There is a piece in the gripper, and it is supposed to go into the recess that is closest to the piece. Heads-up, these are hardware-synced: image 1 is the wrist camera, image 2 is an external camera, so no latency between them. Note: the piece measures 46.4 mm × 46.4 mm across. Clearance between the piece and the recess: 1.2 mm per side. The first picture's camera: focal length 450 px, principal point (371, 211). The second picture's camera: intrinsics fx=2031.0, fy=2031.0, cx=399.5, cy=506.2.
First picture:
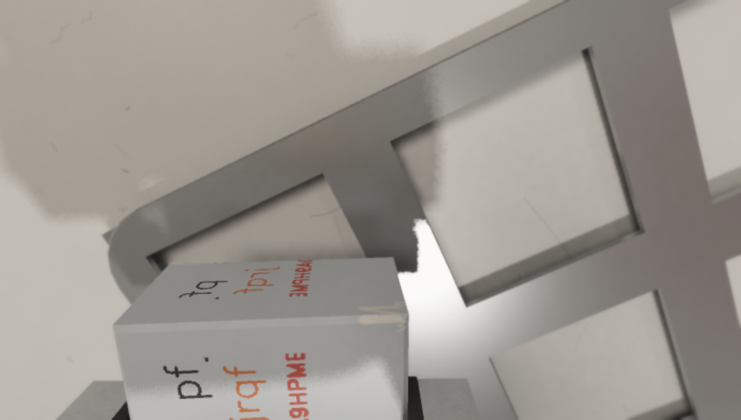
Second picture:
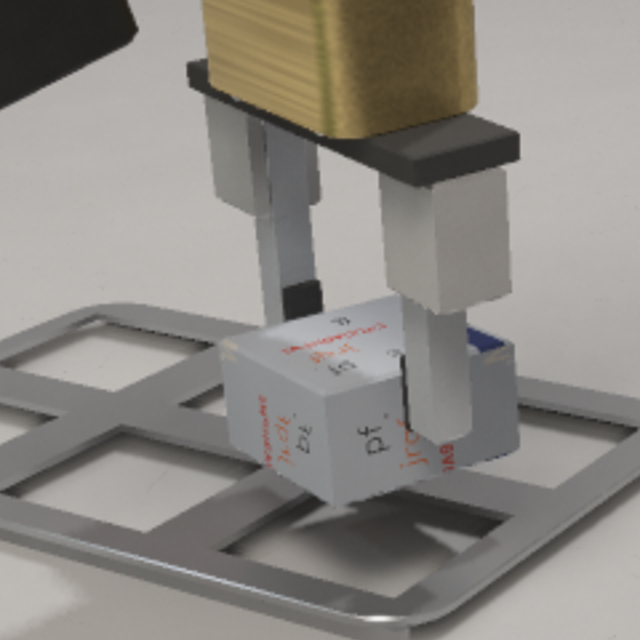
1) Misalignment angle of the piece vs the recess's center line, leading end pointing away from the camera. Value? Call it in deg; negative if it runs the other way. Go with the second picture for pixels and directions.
0
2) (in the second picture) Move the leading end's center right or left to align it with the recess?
left
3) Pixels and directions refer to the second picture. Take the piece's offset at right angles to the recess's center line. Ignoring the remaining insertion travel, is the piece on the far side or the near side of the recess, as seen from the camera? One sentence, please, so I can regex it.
It is on the far side.
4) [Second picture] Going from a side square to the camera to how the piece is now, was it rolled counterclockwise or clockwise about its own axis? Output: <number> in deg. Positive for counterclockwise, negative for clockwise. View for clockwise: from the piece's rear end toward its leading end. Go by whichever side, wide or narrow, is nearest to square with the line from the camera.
29
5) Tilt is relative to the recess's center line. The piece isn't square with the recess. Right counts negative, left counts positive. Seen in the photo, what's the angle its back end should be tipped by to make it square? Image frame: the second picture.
-3°
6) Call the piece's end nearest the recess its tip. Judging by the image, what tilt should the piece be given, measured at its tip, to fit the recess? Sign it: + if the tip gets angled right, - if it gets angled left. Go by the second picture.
-3°
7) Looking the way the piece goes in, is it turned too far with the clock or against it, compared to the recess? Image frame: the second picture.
With it
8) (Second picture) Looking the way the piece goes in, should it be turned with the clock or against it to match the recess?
Against it
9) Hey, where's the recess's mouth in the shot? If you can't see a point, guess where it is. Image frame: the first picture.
(281, 296)
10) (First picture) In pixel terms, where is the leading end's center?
(289, 354)
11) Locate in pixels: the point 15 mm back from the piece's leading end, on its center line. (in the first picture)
(281, 400)
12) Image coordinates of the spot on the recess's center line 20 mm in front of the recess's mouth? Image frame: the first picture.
(266, 343)
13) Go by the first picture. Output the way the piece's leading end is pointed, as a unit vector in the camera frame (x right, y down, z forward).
[-0.06, -0.28, 0.96]
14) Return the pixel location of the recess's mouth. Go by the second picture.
(363, 531)
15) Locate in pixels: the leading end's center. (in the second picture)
(372, 450)
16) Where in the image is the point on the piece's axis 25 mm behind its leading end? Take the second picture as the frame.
(363, 342)
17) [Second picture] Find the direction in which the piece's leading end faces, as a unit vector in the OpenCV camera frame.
[0.07, 0.92, 0.39]
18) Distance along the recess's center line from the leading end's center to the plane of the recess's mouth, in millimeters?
16.6 mm
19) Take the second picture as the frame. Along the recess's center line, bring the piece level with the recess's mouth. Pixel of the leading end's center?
(375, 519)
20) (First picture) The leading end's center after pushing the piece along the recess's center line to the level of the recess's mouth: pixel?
(298, 315)
